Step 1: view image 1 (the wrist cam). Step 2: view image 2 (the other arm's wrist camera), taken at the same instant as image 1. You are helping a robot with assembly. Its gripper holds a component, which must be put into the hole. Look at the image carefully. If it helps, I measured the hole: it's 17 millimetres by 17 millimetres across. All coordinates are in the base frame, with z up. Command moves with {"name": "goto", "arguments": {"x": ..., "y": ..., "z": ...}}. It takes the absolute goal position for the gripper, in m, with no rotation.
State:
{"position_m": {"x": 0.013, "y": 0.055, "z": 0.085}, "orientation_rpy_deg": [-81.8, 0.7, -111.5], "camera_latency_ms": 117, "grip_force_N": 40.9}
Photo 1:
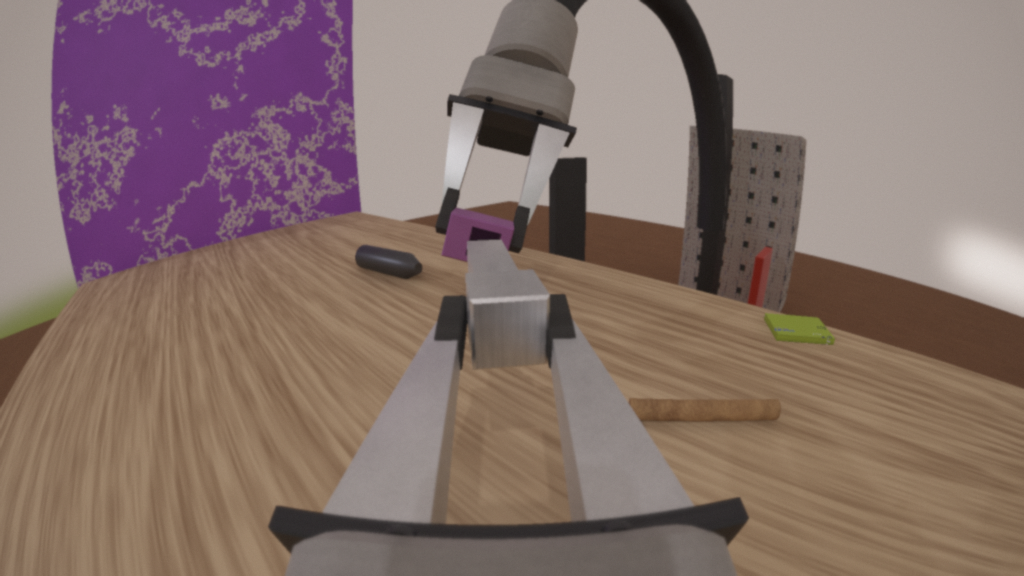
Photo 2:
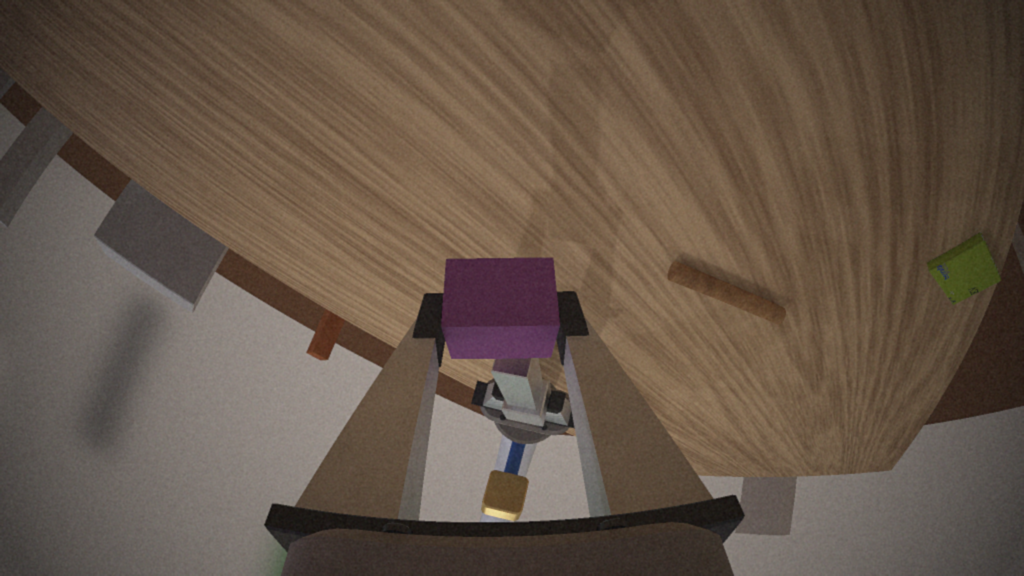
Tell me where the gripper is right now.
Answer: {"x": 0.013, "y": 0.055, "z": 0.085}
